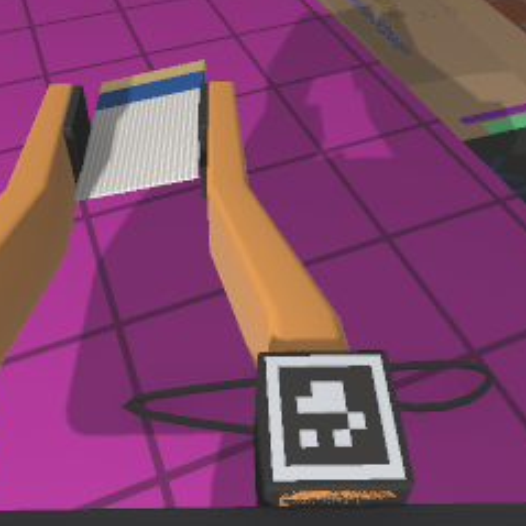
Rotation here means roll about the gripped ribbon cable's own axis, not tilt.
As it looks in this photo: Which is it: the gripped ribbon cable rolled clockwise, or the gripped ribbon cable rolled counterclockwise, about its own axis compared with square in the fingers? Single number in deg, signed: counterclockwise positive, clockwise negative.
15
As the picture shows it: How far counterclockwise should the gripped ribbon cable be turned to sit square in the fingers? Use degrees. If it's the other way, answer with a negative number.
-15
